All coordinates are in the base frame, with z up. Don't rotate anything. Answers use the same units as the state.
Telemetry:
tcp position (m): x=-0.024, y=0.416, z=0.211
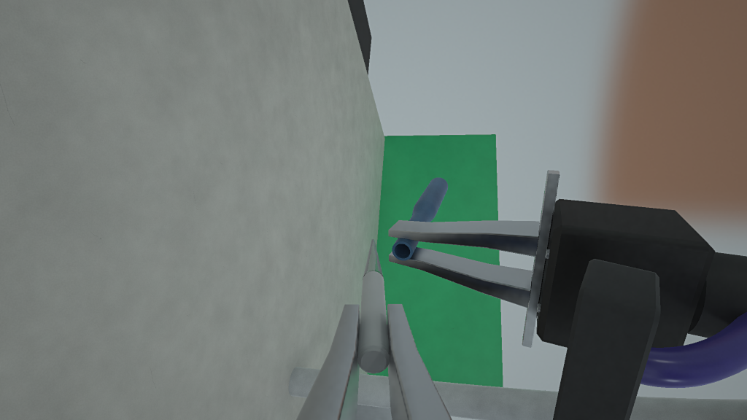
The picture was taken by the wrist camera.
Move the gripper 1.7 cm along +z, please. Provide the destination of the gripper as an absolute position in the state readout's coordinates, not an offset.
x=-0.024, y=0.416, z=0.228
